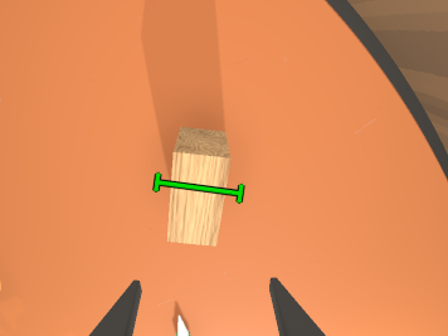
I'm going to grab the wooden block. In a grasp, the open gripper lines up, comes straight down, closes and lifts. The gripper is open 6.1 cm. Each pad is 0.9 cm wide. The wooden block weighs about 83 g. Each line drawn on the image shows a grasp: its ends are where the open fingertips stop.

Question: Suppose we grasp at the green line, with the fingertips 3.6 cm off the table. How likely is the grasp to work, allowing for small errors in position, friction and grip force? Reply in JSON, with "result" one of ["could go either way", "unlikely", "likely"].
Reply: {"result": "likely"}
